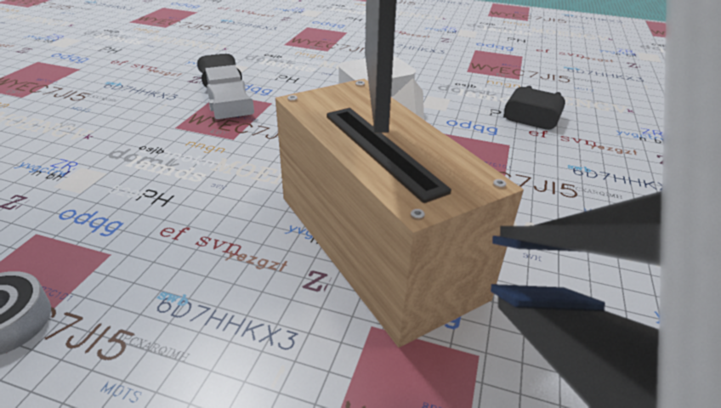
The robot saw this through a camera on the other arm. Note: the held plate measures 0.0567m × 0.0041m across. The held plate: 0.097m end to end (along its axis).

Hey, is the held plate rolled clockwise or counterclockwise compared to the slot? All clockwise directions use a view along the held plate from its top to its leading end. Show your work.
Across its leading end, its midline runs from x=368, y=88 to x=381, y=88
Matched to the slot, that would run from x=369, y=89 to x=380, y=86
So it's rolled about 29° clockwise
Answer: Clockwise

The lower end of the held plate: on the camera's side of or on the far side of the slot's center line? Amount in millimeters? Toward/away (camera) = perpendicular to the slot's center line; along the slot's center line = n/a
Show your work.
Leading end at x=375, y=88, slot at x=382, y=146
Gap along the axis ≈ 22.3 mm
Pushed straight in, it lands at x=372, y=148
Its miss has a component of 2.4 px towards the camera
Scale that way ≈ 1.48 px/mm
Offset = 2.4 / 1.48 = 1.6 mm
Answer: Camera's side, 1.6 mm

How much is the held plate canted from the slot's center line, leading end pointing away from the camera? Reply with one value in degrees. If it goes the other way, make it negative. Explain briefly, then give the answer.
If it were straight, the held plate would be seen about 66° from end-on
It's seen about 65° from end-on
Its top leans 66 - 65 = 1° towards the camera, so its leading end points away from the camera
Answer: +1

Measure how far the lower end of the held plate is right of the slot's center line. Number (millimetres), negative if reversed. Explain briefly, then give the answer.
Leading end at x=375, y=88, slot at x=382, y=146
Gap along the axis ≈ 22.3 mm
Pushed straight in, it lands at x=372, y=148
Its miss has a component of 10.0 px left
Scale that way ≈ 2.88 px/mm
Offset = 10.0 / 2.88 = 3.5 mm
Answer: -3.5

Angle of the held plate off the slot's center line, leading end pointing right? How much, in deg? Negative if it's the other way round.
+1
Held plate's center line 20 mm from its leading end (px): x=377, y=24
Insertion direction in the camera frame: [-0.03, 0.79, 0.61]
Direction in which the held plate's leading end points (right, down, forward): [-0.02, 0.78, 0.62]
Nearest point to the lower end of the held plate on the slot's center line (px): x=386, y=86
